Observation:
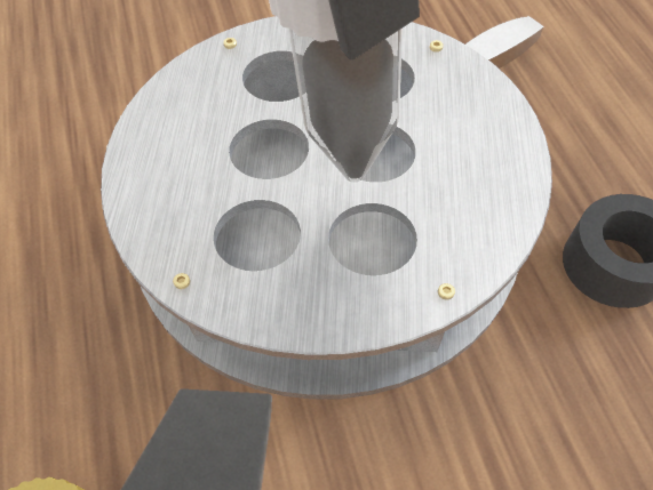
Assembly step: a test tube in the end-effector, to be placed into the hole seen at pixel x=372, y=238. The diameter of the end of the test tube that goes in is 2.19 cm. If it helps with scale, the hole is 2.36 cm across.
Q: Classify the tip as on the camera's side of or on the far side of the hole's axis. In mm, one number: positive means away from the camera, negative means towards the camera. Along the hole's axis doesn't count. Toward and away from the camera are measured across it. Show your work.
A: Tip at [354, 173], hole at [372, 238]
Gap along the axis ≈ 10.7 mm
Pushed straight in, it lands at [353, 200]
Its miss has a component of 36.4 px away from the camera
Scale that way ≈ 2.96 px/mm
Offset = 36.4 / 2.96 = 12.3 mm
So: +12.3
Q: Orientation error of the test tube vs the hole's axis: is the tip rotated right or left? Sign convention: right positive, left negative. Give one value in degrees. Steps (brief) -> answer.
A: Tip at [354, 173]
30 mm back along its center line: [348, 78]
If it were straight, that would be at [358, 75]
The difference has a component of 9.3 px left
At about 4.71 px/mm, that's 9.3 / 4.71 = 2.0 mm
Its top leans asin(2.0 / 30) = 4° that way, so its tip points right
So: +4
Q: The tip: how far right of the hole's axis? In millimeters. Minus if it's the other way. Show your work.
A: Tip at [354, 173], hole at [372, 238]
Gap along the axis ≈ 10.7 mm
Pushed straight in, it lands at [353, 200]
Its miss has a component of 20.9 px left
Scale that way ≈ 3.69 px/mm
Offset = 20.9 / 3.69 = 5.7 mm
So: -5.7
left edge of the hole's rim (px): [328, 236]
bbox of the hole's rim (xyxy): [328, 203, 416, 275]
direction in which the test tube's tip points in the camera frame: [0.10, 0.43, 0.90]
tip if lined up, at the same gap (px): [374, 212]
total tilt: 4°
